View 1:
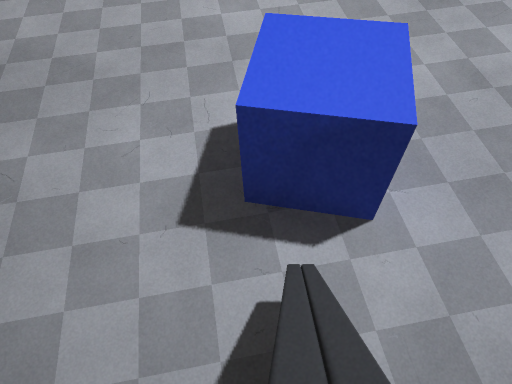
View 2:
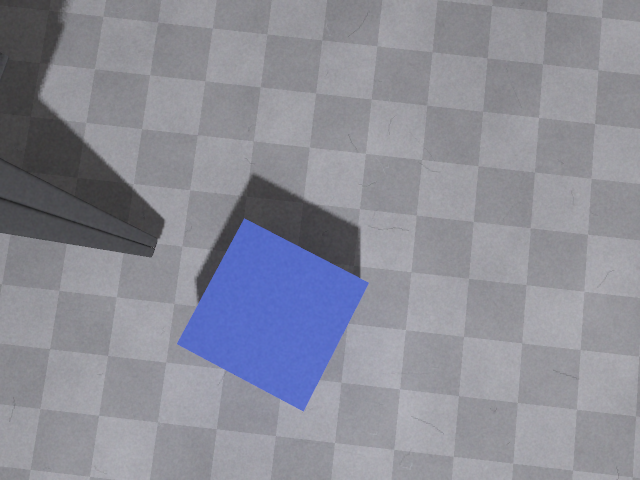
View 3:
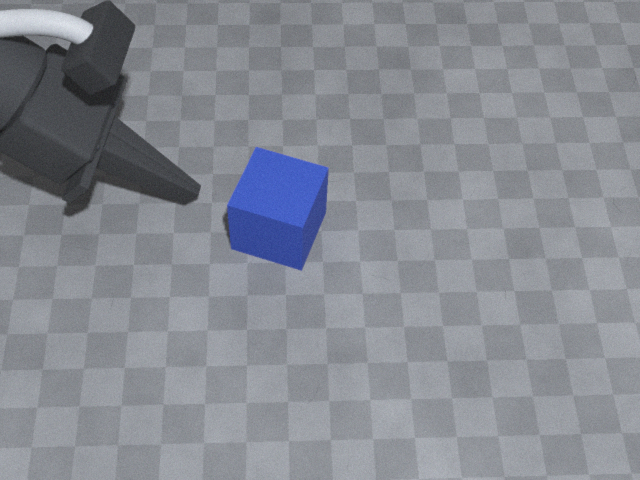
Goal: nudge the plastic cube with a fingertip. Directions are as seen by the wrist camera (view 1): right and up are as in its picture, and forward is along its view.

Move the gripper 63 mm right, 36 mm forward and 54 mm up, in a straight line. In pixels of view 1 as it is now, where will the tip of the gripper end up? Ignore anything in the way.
[449, 126]

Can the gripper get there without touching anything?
No
